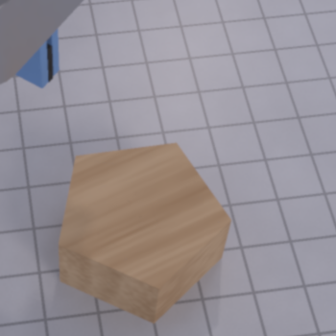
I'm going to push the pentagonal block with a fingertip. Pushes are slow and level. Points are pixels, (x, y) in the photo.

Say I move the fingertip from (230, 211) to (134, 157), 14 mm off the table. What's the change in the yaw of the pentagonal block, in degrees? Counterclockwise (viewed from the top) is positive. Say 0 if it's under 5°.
23
